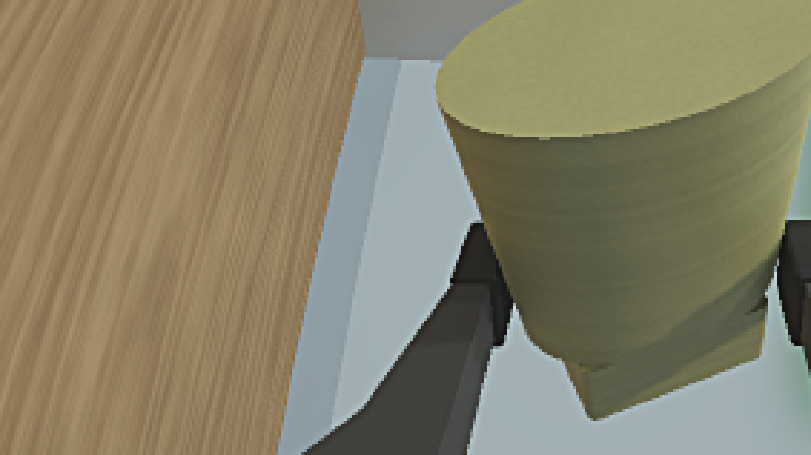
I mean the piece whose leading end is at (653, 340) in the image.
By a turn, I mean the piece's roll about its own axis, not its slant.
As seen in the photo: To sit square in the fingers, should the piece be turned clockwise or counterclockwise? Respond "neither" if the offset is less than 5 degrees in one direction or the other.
clockwise

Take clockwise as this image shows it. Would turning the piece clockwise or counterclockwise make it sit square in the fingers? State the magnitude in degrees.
23 degrees clockwise

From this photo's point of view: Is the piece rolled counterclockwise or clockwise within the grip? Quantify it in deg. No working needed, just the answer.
23 degrees counterclockwise

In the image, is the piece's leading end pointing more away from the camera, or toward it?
away

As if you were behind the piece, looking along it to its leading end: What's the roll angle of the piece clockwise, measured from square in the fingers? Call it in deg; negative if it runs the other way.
-23
